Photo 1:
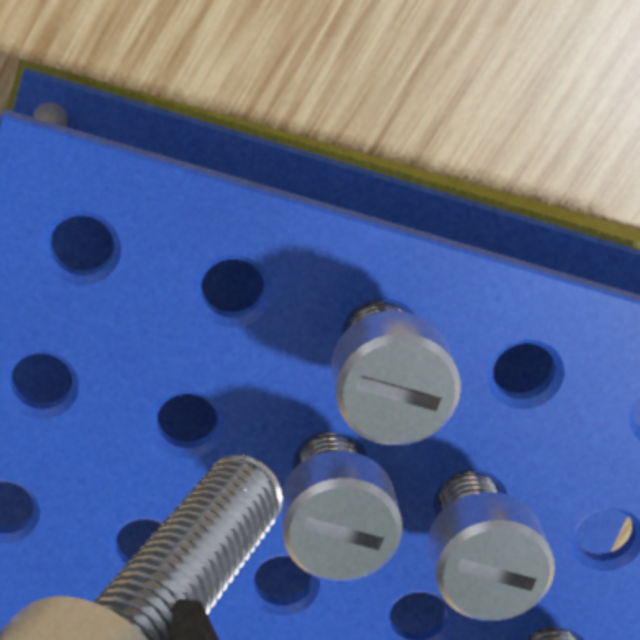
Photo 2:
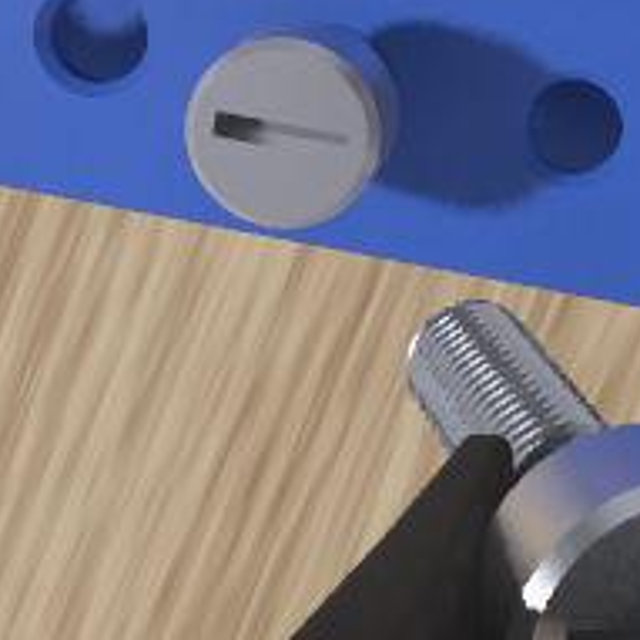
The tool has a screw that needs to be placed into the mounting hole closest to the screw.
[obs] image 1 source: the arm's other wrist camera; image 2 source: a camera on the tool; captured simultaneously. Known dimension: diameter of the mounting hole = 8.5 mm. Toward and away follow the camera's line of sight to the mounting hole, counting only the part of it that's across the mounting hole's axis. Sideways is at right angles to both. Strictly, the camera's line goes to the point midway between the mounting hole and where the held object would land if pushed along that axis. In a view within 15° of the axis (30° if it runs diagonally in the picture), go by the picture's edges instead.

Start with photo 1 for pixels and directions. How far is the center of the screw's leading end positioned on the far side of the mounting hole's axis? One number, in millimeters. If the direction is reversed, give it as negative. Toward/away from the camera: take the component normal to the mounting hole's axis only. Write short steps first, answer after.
Photo 1: leading end at (245, 490), mounting hole at (232, 291)
Photo 2: leading end at (466, 359), mounting hole at (572, 130)
Let g be the gap along the axis, d the offset away from photo 1's camera, and s the offset to the right in photo 1
s ≈ 0.1 mm
In photo 1 it looks 19.0 mm out along the axis: 0.4 g + 0.92 d = 19.0
In photo 2 it looks 15.2 mm out along the axis: 0.28 g - 0.77 d + 0.57 s = 15.2
Solving: g = 50.5 mm, d = -1.3 mm
=> -1.3
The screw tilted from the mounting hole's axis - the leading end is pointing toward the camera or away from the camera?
Away
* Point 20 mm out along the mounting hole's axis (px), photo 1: (236, 359)
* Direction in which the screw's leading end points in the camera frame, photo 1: [0.40, -0.27, 0.88]
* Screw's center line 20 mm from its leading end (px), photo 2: (556, 485)
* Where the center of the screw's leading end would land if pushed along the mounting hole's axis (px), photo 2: (573, 142)
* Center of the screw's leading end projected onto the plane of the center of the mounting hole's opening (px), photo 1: (233, 284)
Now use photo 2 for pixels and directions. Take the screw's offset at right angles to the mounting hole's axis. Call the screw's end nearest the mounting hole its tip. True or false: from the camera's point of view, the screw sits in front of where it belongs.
False
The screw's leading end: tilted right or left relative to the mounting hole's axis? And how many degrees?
21 degrees left
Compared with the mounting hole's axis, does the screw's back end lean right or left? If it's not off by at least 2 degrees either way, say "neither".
Right
